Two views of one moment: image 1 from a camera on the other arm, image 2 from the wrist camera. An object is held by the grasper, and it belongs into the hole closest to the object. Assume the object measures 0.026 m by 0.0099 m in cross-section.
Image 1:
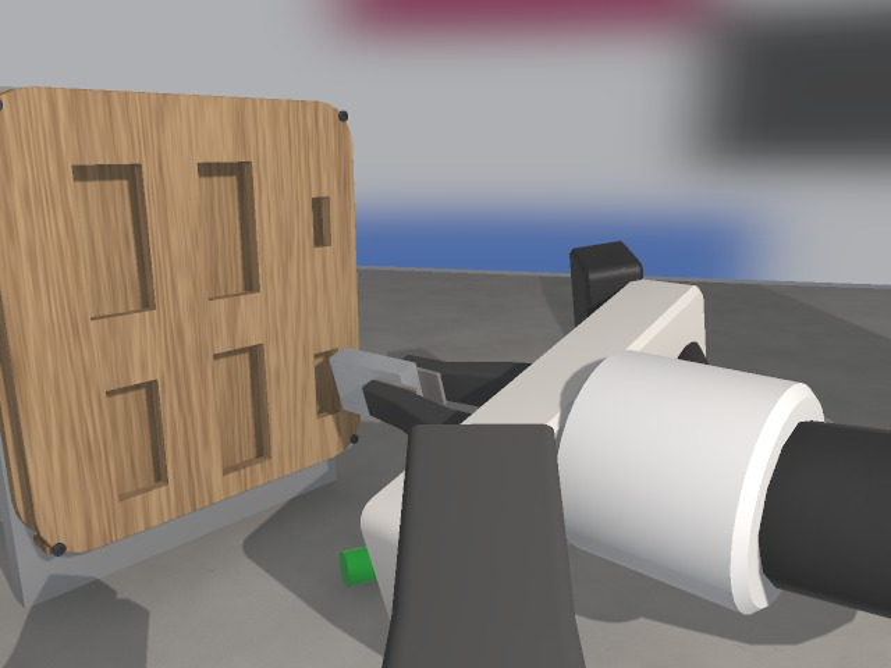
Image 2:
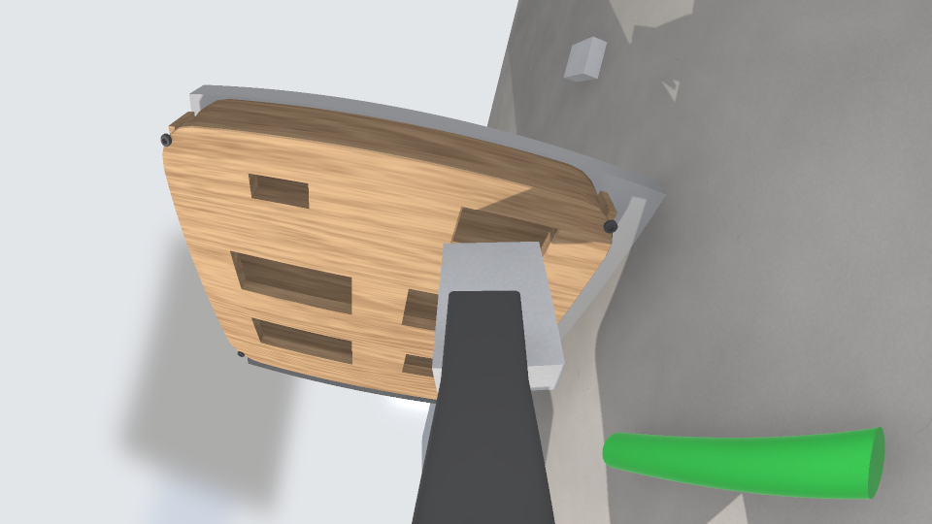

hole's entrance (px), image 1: [328, 384]
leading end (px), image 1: [344, 378]
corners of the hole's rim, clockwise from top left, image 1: [314, 354], [339, 348], [341, 411], [318, 419]
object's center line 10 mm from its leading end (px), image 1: [360, 382]
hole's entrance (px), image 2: [505, 236]
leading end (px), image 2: [491, 256]
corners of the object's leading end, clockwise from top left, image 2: [443, 243], [538, 241], [535, 268], [446, 270]
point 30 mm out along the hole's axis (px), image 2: [510, 315]
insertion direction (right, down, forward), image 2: [0.03, -0.70, 0.71]
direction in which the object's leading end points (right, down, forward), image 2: [0.01, -0.65, 0.76]
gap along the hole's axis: 10.4 mm
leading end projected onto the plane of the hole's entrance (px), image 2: [490, 232]
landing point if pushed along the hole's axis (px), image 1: [328, 373]
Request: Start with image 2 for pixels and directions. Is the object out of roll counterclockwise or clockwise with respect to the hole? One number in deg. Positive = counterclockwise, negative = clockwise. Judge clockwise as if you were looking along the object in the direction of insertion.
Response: 17
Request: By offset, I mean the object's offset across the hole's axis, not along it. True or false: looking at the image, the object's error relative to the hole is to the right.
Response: False
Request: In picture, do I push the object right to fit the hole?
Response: Yes
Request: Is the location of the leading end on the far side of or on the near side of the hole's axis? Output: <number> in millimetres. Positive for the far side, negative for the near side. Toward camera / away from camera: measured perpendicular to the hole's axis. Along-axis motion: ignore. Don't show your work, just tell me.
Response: -1.8
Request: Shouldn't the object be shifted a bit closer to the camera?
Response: No
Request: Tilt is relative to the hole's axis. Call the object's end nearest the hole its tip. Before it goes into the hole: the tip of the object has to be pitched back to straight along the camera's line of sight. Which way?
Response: Toward the lens
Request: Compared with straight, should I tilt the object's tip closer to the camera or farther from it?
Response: Closer to the camera.
